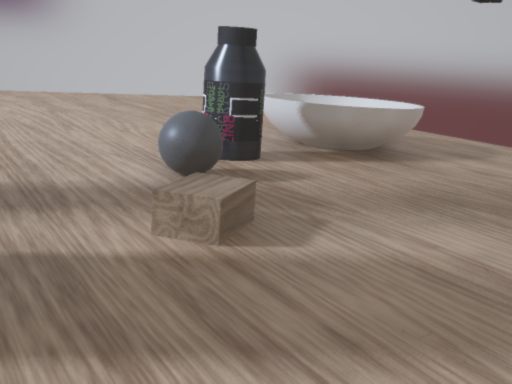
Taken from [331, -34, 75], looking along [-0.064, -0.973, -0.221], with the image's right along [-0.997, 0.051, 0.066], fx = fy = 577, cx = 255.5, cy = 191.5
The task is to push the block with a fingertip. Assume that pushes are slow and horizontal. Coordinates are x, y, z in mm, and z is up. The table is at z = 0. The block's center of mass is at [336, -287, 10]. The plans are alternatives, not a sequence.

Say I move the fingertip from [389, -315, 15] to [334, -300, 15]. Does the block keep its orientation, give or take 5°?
No.

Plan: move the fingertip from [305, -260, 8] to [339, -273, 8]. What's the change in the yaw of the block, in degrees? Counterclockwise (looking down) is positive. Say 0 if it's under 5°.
-36
